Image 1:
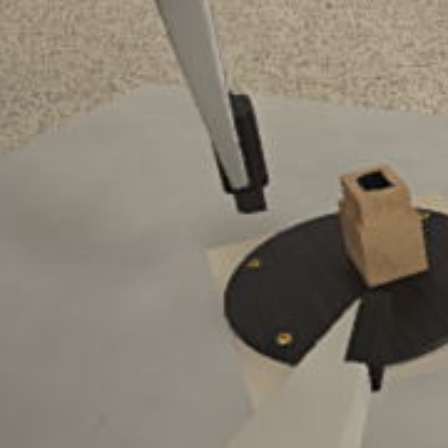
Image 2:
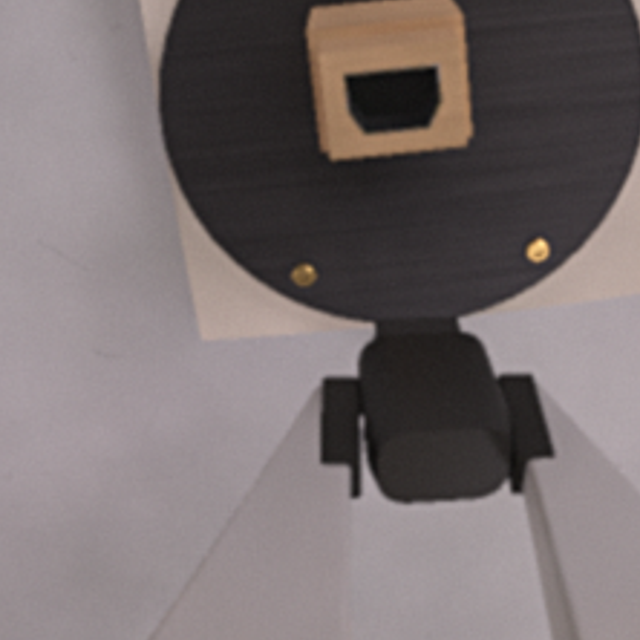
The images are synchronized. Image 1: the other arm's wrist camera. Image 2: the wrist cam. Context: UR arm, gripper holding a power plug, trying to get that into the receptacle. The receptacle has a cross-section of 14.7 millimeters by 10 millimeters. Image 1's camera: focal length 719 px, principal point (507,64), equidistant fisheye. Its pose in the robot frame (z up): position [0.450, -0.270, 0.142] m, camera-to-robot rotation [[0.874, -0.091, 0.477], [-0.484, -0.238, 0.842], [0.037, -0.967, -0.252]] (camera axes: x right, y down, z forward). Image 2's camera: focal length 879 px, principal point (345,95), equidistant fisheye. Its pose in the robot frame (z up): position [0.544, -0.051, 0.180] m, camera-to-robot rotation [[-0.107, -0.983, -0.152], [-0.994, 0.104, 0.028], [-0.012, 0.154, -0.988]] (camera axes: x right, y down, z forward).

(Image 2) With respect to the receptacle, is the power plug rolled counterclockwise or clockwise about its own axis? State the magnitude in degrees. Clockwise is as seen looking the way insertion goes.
6° clockwise
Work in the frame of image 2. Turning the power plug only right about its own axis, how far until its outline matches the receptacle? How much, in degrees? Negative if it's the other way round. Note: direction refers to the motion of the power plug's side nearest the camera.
-6
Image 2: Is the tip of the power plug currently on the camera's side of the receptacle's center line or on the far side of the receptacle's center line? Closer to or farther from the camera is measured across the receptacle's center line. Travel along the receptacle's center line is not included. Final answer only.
far side
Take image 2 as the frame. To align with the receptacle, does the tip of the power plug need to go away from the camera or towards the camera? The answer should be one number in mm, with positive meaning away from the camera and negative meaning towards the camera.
-42.2
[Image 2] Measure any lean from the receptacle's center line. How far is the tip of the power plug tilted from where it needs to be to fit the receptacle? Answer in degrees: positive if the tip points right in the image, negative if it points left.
-3°
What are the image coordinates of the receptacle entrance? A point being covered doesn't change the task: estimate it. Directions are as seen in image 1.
(373,181)
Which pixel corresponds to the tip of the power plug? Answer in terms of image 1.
(251,203)
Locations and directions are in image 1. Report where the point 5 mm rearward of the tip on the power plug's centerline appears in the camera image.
(248,189)
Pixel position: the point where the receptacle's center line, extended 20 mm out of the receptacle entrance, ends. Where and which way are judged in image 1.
(365,127)
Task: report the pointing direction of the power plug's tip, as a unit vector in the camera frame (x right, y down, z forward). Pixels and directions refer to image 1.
[0.05, 0.93, 0.36]
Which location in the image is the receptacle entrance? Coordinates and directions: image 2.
(394,100)
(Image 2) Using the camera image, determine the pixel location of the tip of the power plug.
(414,340)
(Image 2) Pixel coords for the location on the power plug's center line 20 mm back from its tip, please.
(430,408)
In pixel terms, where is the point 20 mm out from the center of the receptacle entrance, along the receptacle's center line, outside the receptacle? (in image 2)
(401,140)
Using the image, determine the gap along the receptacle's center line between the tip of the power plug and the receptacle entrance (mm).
3.7
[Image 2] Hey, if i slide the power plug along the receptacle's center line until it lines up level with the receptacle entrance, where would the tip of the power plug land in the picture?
(413,329)
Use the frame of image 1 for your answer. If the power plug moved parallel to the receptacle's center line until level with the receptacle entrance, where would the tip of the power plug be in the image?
(253,212)
